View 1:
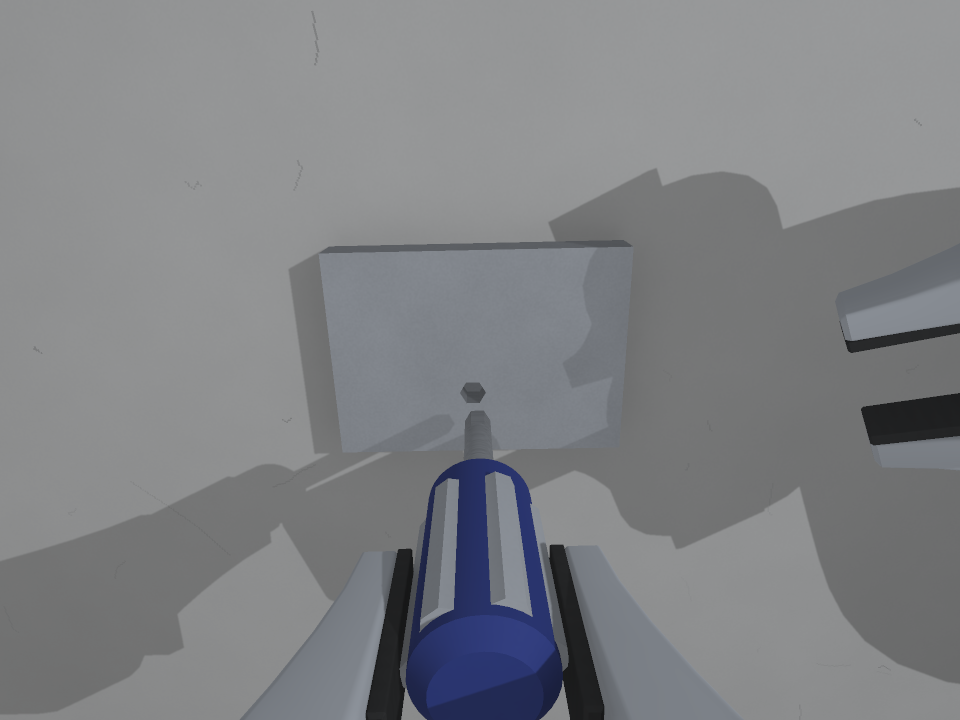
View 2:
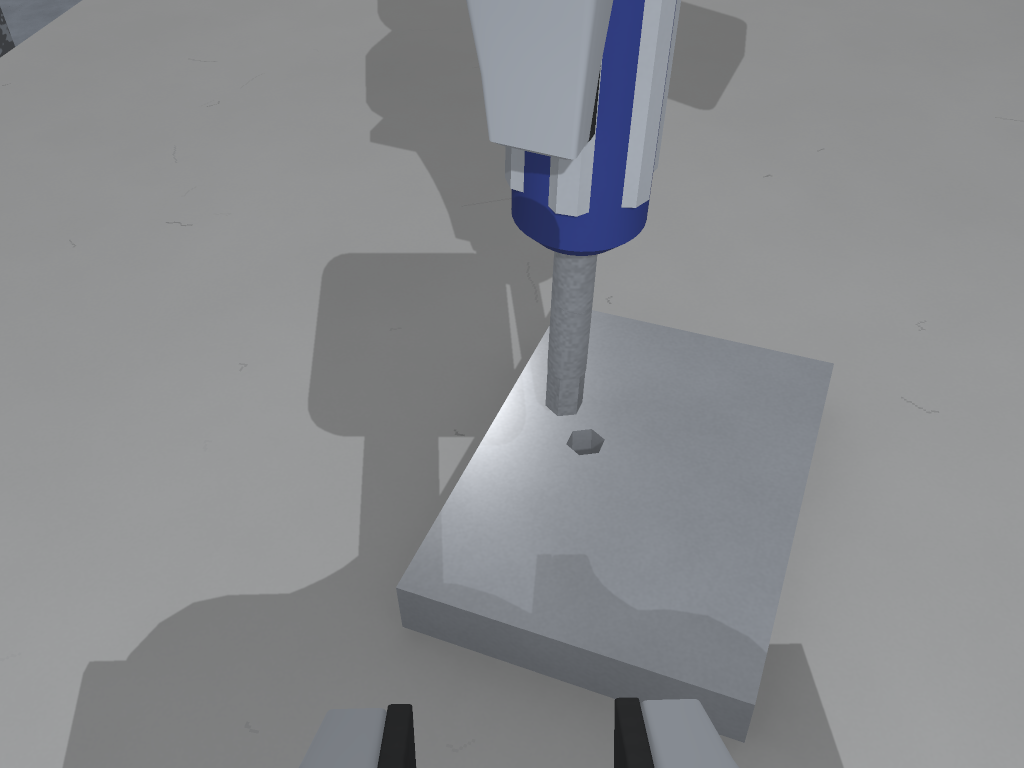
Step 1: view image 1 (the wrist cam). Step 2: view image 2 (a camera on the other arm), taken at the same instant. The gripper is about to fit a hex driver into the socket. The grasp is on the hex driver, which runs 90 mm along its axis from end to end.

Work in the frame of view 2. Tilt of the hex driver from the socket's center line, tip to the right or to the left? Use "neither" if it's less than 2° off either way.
Left
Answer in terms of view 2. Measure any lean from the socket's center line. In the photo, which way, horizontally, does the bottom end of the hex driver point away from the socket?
Left
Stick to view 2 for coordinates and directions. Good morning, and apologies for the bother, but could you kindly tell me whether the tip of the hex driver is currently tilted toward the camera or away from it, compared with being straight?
Away
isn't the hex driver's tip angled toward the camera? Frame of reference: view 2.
no
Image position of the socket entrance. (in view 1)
[472, 392]
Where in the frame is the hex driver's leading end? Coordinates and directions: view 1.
[477, 420]
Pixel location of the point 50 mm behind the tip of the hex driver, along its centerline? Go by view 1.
[480, 523]
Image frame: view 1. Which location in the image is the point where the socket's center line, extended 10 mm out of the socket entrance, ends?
[472, 407]
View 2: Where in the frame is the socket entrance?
[585, 441]
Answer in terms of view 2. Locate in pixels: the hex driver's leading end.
[563, 405]
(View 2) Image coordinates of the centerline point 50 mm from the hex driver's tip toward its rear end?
[581, 174]
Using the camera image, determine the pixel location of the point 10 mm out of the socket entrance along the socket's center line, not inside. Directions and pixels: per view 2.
[587, 404]
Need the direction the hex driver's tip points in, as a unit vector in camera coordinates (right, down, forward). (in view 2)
[-0.02, 0.72, 0.69]
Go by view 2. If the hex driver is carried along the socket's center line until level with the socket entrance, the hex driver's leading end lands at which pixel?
[563, 441]
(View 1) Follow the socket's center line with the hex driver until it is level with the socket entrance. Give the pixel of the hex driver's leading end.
[477, 405]
